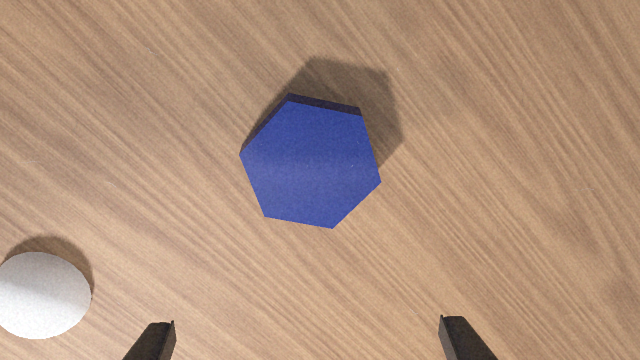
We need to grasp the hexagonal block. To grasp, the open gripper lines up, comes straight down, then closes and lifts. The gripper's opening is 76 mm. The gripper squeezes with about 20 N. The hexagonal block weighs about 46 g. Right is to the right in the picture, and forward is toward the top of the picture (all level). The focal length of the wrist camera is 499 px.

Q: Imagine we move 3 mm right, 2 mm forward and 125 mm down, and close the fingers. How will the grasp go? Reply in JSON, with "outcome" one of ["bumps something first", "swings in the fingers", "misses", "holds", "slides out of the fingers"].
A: {"outcome": "holds"}
